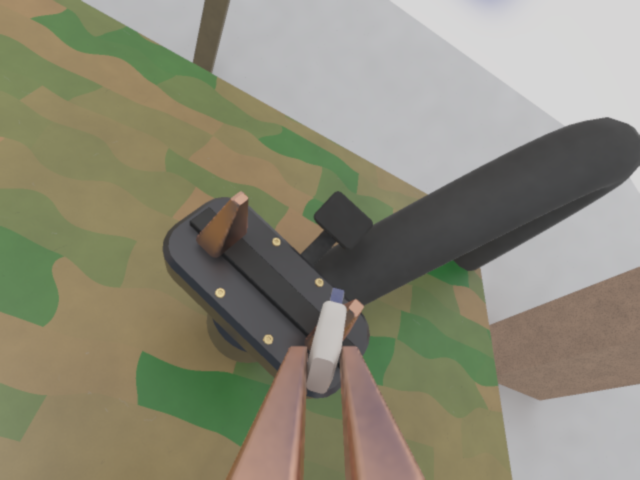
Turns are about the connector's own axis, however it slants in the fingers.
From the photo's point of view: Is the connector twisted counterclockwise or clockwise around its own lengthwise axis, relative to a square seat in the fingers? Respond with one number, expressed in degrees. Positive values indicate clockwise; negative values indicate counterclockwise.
12

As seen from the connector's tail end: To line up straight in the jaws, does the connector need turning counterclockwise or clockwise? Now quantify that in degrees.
counterclockwise, 12°
